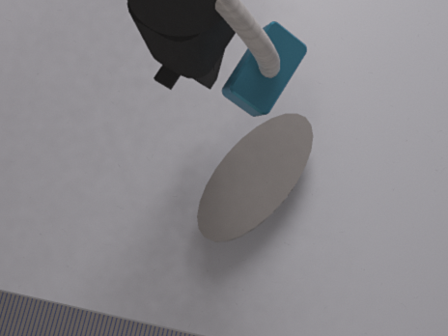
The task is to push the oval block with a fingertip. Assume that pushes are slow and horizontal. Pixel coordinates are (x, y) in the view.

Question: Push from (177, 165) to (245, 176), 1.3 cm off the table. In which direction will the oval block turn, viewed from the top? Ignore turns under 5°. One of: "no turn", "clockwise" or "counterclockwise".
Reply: no turn
